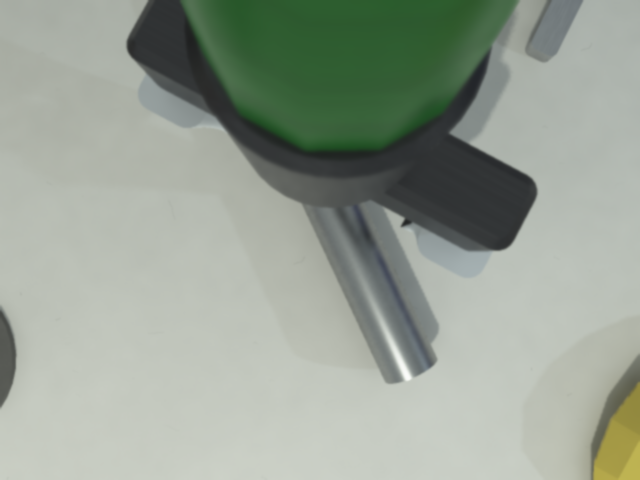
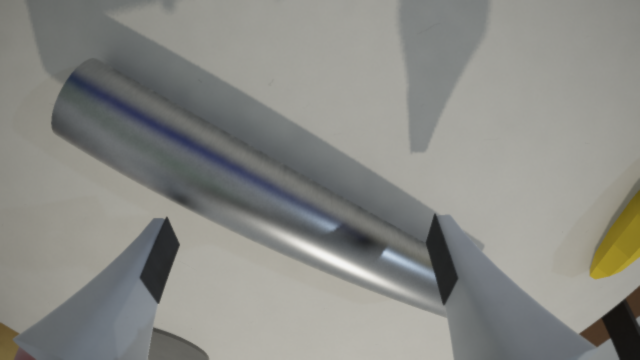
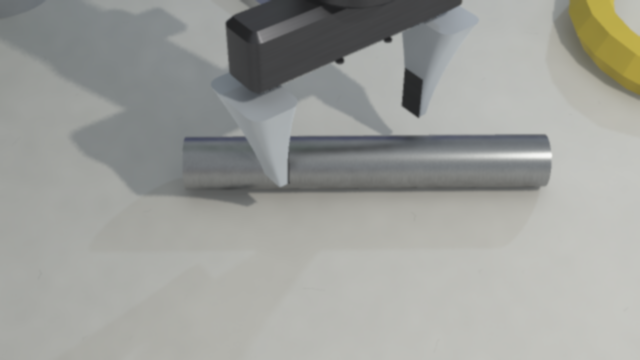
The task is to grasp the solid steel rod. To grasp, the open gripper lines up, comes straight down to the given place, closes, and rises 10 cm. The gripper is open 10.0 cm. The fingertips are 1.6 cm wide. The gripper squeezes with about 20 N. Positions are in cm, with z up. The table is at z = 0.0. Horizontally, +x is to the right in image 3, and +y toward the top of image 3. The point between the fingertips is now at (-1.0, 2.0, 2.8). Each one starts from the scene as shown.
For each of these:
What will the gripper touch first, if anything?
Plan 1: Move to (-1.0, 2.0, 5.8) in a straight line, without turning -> Nothing
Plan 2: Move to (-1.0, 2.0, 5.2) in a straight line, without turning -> Nothing
